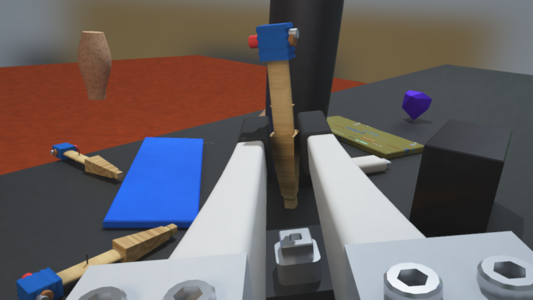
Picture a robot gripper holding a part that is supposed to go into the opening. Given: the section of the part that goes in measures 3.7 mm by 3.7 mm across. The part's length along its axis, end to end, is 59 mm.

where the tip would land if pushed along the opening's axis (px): (293, 229)
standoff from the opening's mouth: 9.2 mm
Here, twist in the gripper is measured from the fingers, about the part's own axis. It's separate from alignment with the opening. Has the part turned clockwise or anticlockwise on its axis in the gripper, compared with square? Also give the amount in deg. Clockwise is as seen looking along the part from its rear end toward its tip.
Can't tell exactly from this view: somewhere between 25° clockwise and 15° anticlockwise. I'd look again from closer, or from another side.
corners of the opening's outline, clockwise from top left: (288, 234), (300, 233), (302, 239), (290, 240)
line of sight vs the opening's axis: 59°
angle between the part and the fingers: 90°
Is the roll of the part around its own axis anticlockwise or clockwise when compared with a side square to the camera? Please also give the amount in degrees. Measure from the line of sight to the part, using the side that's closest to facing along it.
Unclear from this view: somewhere between 52° clockwise and 12° clockwise. A closer look or another angle would help.
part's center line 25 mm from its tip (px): (284, 135)
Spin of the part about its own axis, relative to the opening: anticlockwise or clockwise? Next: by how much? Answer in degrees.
Hard to tell from this view: probably between 59° clockwise and 19° clockwise. I'd look again from closer, or from another side.
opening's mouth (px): (295, 236)
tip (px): (291, 206)
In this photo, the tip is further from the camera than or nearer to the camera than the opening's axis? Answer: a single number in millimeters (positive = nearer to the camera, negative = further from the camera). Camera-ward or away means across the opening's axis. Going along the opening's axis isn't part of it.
-4.6
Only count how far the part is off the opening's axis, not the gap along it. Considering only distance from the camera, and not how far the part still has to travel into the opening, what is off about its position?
It is too far from the camera
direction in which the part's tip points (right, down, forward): [0.10, 0.94, 0.33]
